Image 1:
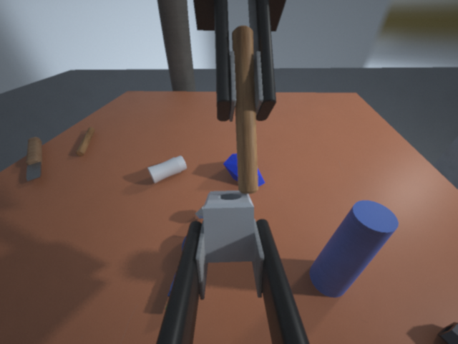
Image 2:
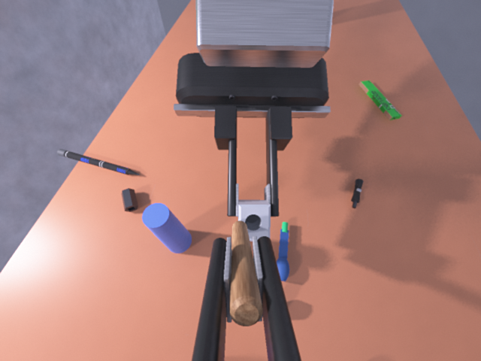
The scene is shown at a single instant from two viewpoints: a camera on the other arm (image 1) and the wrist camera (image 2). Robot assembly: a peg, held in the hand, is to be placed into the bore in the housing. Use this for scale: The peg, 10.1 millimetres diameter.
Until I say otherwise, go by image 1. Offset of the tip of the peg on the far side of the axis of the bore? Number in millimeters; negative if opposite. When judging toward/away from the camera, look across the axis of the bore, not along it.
+3.5
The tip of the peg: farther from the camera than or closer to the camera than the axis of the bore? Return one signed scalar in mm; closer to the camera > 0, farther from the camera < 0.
-3.5
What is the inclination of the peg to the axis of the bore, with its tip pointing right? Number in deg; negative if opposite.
+1.3
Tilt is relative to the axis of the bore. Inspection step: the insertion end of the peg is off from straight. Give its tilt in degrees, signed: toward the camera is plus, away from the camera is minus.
3.8°
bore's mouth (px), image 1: [229, 196]
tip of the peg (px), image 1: [248, 192]
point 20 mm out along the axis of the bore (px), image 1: [228, 156]
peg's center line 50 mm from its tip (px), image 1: [244, 91]
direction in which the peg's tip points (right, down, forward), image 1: [0.05, 1.00, 0.08]
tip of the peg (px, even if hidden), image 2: [239, 227]
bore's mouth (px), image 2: [253, 222]
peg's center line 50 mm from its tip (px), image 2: [242, 265]
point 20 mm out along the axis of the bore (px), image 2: [255, 230]
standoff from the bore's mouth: 1.0 mm
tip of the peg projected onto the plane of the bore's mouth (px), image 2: [239, 226]
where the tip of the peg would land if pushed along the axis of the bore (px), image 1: [248, 194]
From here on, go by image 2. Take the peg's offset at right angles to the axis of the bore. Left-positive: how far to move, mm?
-9.5 mm
